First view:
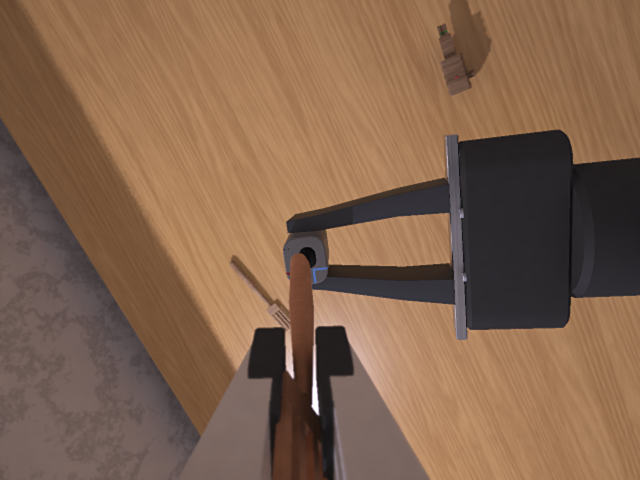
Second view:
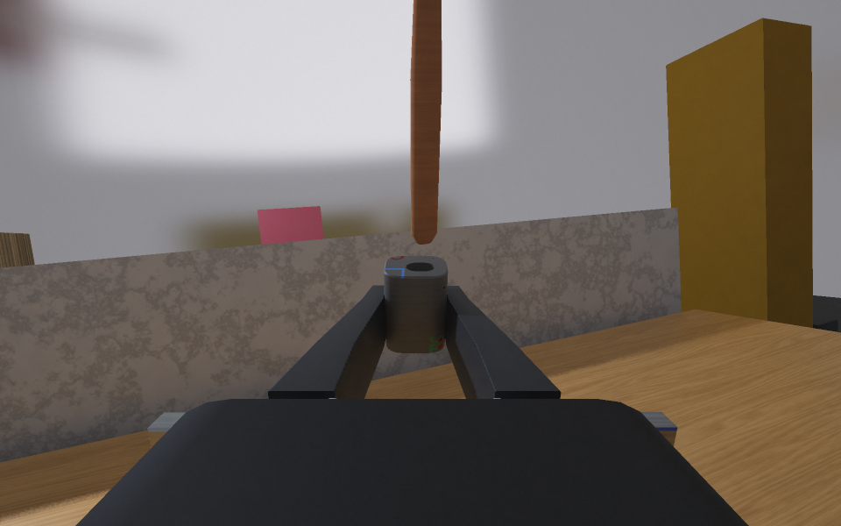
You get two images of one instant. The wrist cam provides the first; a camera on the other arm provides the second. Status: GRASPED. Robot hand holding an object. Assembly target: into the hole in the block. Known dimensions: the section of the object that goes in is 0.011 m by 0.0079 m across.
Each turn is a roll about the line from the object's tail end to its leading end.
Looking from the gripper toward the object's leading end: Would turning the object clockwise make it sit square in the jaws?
Yes

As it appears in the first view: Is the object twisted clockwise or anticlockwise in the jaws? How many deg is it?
Anticlockwise, 30°

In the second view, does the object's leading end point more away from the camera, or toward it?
Away

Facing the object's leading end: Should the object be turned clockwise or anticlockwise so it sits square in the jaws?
Anticlockwise

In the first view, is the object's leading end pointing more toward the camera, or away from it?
Away
